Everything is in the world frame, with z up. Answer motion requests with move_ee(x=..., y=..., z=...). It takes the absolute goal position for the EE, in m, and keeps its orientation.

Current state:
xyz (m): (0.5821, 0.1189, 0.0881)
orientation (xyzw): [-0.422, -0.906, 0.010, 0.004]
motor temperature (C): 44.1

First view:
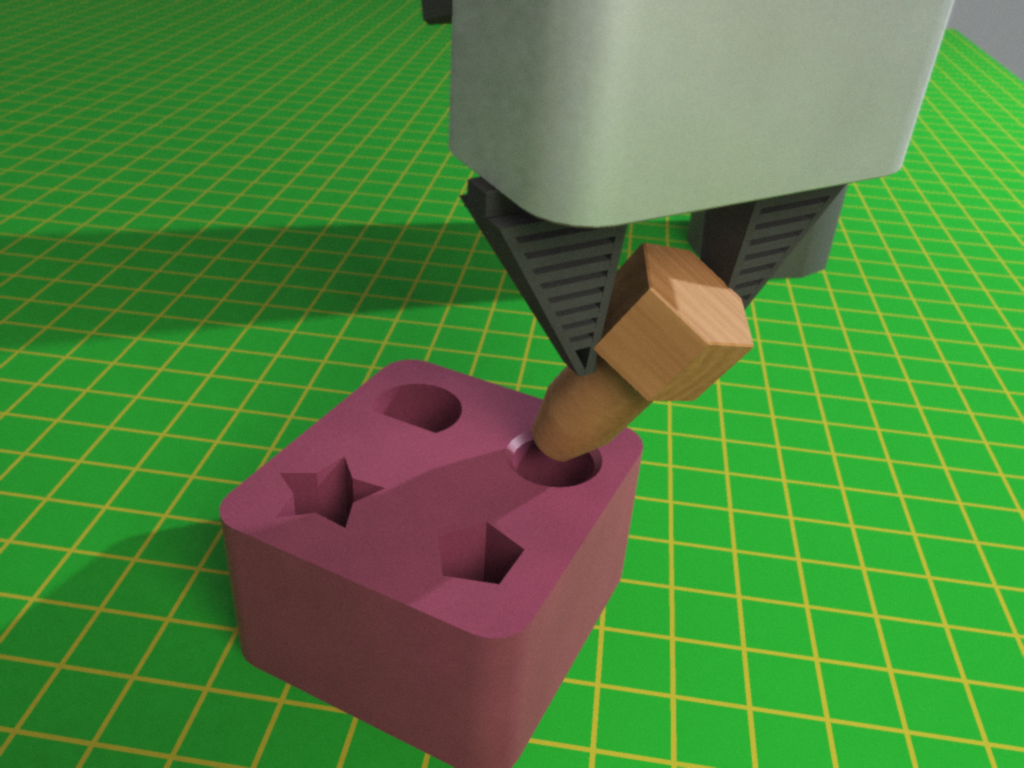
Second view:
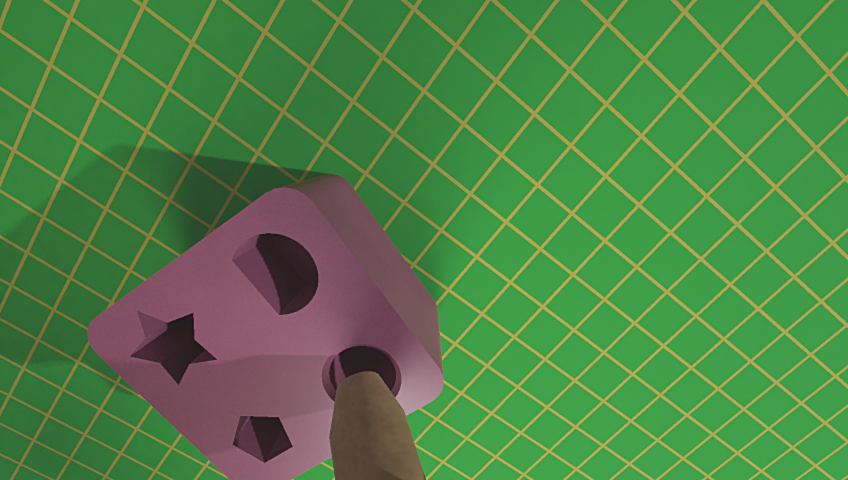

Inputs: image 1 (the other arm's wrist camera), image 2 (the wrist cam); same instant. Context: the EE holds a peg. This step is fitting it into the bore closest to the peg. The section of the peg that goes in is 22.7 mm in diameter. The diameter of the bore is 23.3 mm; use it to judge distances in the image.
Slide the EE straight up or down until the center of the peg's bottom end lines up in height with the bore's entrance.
move_ee(x=0.5821, y=0.1189, z=0.0834)

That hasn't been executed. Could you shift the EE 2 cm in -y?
move_ee(x=0.5821, y=0.0989, z=0.0881)

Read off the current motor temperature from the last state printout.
44.1 C
